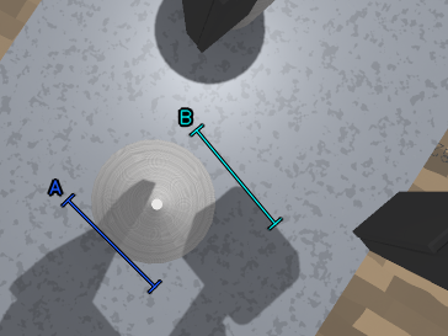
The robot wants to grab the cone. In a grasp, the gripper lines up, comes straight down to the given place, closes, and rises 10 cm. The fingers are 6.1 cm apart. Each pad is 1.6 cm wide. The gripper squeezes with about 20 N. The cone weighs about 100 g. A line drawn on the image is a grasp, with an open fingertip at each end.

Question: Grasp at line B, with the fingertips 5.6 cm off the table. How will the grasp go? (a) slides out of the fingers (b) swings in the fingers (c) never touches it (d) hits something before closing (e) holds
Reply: c
